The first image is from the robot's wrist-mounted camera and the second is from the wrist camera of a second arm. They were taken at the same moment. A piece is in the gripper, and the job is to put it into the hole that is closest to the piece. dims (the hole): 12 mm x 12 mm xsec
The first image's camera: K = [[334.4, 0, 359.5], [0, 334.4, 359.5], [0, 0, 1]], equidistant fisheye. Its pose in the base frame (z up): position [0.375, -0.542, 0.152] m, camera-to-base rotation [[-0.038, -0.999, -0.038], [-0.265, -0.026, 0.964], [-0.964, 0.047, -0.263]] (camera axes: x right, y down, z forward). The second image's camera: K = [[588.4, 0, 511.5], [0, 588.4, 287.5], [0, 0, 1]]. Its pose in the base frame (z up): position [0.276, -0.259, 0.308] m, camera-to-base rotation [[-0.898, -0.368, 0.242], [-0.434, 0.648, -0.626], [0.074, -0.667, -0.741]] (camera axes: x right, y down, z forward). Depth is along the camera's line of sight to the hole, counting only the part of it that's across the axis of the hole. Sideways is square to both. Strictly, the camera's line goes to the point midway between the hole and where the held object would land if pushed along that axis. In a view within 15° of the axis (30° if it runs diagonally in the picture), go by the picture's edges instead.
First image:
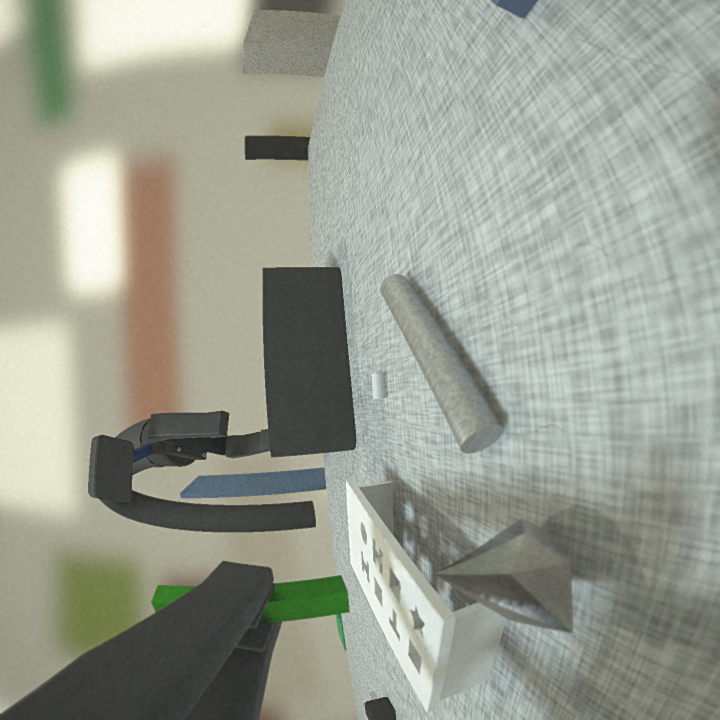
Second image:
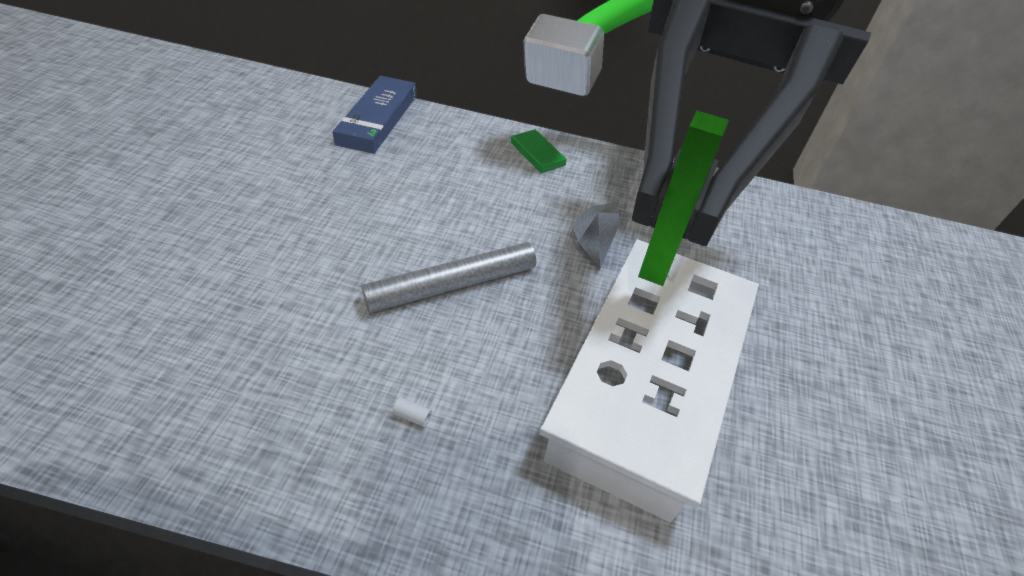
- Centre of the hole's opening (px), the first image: (394, 585)
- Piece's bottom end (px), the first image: (345, 593)
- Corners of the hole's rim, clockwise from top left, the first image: (389, 566), (400, 583), (400, 605), (389, 587)
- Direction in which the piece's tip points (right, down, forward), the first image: [0.96, -0.05, 0.26]
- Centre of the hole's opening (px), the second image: (644, 300)
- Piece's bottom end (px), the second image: (653, 273)
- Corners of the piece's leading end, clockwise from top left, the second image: (645, 260), (669, 269), (663, 286), (637, 277)
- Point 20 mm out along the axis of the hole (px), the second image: (655, 269)
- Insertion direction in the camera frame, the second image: [-0.07, 0.67, 0.74]
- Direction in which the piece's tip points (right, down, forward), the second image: [-0.07, 0.67, 0.74]
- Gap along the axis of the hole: 19.1 mm
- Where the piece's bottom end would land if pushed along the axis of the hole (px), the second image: (643, 302)
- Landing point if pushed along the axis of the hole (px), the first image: (393, 583)

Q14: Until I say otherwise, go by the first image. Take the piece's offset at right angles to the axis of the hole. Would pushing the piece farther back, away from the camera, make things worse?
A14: Yes
